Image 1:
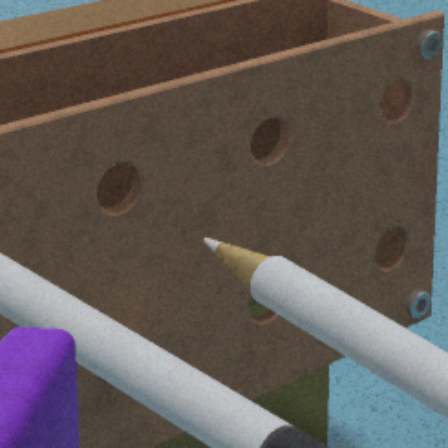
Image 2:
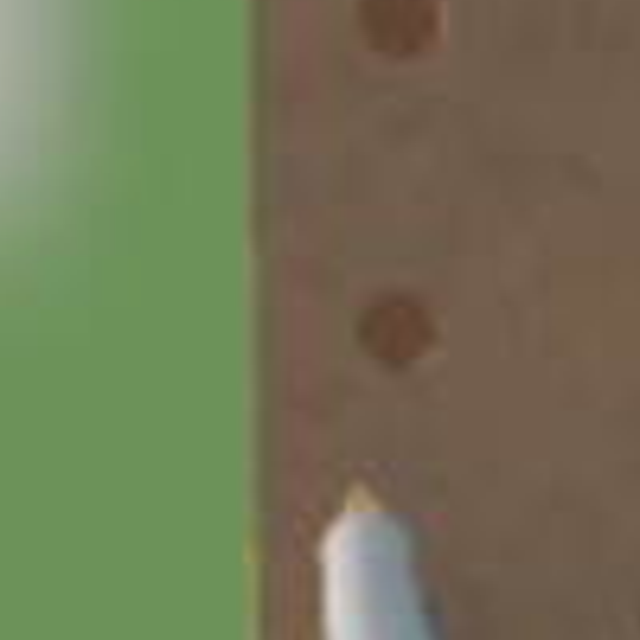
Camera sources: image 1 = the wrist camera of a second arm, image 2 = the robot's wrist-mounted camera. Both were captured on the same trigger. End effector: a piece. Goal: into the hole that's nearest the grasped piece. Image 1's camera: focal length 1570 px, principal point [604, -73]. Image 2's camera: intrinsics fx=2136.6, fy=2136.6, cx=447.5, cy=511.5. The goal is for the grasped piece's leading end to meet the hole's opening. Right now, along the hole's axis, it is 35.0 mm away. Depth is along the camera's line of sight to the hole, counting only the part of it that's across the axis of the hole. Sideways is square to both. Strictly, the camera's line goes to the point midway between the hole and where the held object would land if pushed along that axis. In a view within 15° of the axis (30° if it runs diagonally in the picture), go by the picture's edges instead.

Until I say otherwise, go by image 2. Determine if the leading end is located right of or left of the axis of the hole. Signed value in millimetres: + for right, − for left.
-5.0
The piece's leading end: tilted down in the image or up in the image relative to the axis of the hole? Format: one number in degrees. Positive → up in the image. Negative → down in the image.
3
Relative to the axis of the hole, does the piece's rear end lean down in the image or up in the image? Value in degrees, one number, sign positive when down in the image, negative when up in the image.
3
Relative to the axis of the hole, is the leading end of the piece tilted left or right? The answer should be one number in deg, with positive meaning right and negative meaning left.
-1
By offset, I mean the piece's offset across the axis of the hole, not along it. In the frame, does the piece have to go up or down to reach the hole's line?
It has to go up in the frame.
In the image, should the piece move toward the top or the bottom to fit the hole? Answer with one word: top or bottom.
top
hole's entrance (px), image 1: [120, 188]
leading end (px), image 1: [205, 239]
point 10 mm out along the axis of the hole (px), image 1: [154, 205]
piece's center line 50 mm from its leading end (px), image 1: [414, 365]
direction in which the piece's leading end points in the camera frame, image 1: [-0.74, -0.22, 0.64]
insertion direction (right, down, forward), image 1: [-0.78, -0.20, 0.60]
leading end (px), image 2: [359, 489]
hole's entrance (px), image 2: [398, 332]
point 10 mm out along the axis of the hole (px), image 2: [401, 350]
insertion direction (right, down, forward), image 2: [-0.06, -0.28, 0.96]
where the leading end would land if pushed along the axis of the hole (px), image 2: [354, 405]
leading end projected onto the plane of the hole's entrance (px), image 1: [78, 175]
